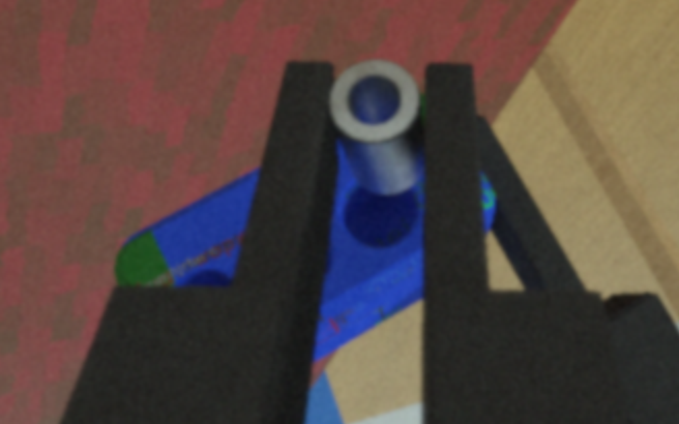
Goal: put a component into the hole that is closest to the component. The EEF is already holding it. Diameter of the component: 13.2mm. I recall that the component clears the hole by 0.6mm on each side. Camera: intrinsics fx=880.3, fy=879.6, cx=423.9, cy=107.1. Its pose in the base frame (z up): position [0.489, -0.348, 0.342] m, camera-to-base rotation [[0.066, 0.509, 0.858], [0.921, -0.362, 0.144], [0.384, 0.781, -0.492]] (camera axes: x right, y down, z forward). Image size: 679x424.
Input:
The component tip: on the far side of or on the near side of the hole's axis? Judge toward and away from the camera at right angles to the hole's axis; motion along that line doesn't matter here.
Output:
far side

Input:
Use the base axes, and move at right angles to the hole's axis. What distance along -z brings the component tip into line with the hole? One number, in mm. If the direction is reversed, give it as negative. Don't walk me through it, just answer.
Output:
-2

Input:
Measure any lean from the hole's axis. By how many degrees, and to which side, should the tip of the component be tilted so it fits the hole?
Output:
2° to the left

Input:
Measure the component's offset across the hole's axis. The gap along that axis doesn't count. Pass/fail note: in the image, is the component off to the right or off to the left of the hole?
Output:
Off to the right

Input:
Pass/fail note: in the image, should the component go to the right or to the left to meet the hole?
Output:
To the left

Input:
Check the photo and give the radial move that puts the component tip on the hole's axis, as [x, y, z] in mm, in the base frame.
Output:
[0.3, -3.4, 1.7]

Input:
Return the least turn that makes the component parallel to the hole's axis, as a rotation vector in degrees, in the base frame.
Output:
[0, 1, -2]

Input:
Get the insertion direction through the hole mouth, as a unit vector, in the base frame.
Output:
[0.99, 0.00, -0.16]
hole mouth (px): (379, 208)
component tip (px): (387, 156)
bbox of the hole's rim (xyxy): [341, 172, 416, 245]
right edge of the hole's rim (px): (416, 202)
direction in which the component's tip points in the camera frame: [0.04, 0.38, 0.92]
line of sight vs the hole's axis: 16°
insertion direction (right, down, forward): [0.00, 0.38, 0.93]
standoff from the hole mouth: 22 mm
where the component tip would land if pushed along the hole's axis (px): (392, 193)
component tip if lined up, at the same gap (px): (372, 172)
